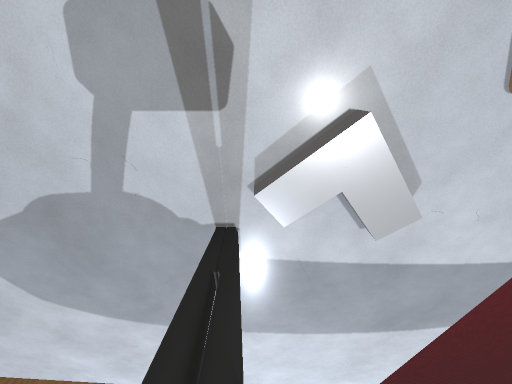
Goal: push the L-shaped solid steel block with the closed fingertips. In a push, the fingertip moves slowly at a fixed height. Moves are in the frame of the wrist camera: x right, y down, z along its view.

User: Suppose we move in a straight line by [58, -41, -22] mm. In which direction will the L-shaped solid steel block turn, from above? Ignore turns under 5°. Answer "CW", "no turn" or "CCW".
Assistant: CW
